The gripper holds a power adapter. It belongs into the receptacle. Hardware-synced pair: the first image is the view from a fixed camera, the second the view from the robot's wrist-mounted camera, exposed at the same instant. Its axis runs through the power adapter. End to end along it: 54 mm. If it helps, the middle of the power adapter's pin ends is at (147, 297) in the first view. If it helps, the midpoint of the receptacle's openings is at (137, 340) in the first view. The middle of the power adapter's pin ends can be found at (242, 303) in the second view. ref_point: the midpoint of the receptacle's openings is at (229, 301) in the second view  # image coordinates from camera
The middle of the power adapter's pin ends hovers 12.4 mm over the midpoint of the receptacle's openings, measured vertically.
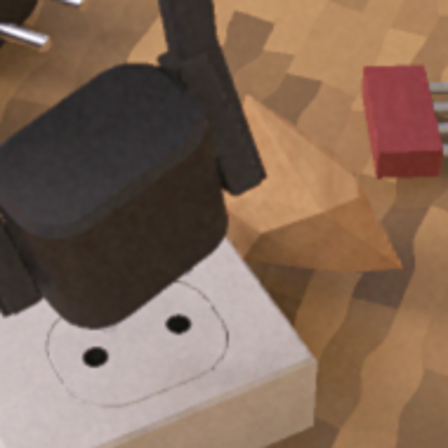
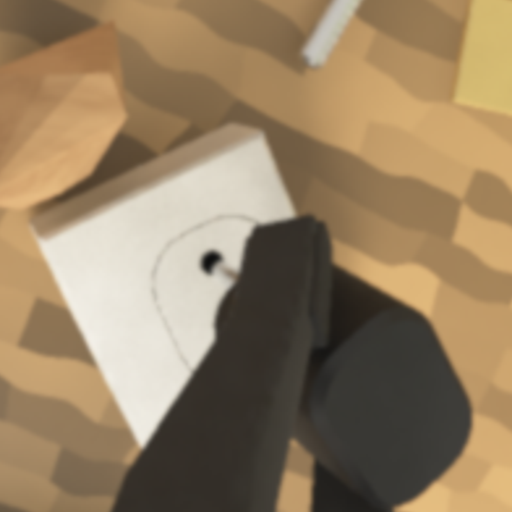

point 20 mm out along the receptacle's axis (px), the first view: (132, 275)
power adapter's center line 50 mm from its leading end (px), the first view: (99, 155)
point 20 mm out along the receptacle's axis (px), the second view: (258, 325)
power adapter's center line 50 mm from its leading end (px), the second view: (389, 407)
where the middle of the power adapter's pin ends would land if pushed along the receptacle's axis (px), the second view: (225, 290)
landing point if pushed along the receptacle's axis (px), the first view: (149, 336)
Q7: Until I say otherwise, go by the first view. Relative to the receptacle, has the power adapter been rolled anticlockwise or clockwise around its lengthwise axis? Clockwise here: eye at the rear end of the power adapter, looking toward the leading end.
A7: anticlockwise
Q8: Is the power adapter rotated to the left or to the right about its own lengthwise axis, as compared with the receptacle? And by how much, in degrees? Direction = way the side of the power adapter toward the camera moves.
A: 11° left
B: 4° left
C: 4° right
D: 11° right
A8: D
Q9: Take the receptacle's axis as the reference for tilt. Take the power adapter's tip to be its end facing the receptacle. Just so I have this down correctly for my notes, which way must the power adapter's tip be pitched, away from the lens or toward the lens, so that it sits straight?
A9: Toward
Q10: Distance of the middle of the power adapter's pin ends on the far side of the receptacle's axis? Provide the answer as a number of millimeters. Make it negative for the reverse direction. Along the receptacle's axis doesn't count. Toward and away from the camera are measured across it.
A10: 1
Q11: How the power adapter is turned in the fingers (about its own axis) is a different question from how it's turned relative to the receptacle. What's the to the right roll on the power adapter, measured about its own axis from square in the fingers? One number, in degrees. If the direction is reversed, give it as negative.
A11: 11
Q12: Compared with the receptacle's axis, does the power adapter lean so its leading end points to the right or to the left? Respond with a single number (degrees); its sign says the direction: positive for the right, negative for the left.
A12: 8
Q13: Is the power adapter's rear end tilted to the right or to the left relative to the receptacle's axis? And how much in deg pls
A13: left, 8°
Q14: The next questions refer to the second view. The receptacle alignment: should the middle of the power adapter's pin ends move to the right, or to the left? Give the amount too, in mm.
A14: right, 1 mm
